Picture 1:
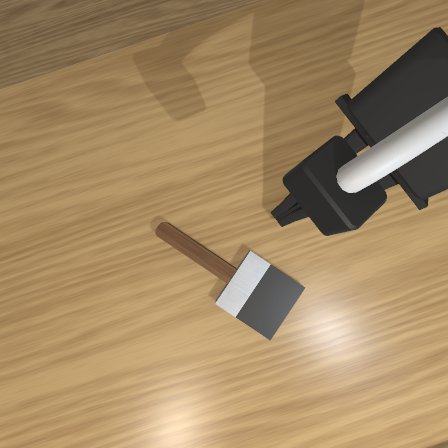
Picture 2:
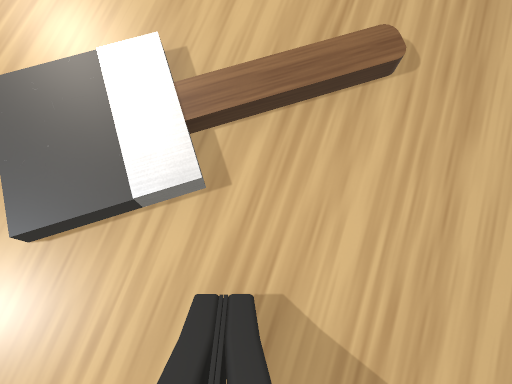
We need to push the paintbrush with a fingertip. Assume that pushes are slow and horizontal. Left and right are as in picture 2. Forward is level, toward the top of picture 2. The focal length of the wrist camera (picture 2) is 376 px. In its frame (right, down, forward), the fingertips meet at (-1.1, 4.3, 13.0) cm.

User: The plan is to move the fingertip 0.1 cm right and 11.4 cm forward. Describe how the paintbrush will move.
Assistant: It slides, and turns counterclockwise by about 35° (seen from above).
